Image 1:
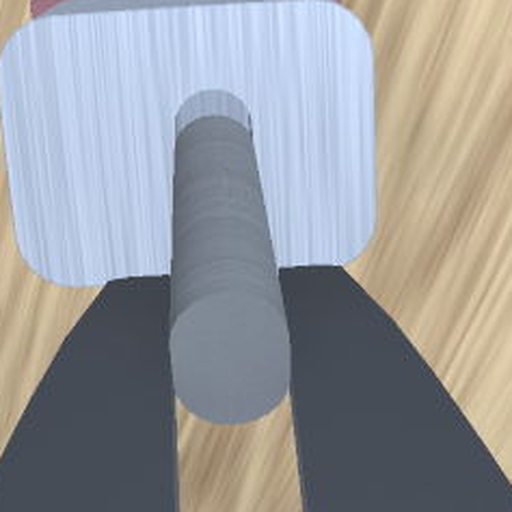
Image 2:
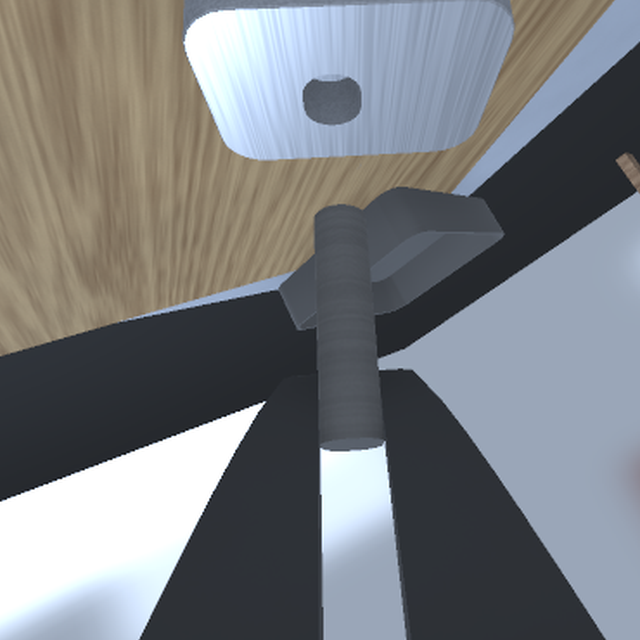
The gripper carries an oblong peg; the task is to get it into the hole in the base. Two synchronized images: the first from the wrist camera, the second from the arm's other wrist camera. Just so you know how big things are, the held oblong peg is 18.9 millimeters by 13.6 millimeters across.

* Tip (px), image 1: [215, 167]
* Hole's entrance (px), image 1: [214, 139]
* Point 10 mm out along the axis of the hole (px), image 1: [214, 151]
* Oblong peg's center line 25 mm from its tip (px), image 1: [220, 236]
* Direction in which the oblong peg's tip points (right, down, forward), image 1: [-0.07, -0.36, 0.93]
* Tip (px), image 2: [340, 225]
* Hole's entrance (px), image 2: [332, 101]
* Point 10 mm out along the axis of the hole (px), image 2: [334, 132]
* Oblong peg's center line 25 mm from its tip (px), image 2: [345, 312]
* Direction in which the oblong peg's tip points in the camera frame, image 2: [-0.07, -0.91, 0.42]
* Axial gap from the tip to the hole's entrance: 35.6 mm
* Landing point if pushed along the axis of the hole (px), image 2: [333, 110]
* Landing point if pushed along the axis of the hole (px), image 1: [212, 121]

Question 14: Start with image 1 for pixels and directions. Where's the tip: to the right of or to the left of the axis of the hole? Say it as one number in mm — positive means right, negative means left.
-0.2

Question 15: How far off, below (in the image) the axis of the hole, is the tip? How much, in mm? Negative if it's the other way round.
-3.8

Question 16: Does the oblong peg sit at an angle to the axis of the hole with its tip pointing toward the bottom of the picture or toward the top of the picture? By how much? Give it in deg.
8 deg up

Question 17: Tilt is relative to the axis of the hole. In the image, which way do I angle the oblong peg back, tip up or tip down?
Tip down

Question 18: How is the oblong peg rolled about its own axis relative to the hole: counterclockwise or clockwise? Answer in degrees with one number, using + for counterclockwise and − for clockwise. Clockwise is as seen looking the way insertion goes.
0

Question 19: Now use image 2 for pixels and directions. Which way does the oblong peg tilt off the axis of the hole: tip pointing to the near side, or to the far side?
Far side

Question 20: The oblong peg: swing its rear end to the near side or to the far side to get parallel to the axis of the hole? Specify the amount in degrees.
8 deg to the far side
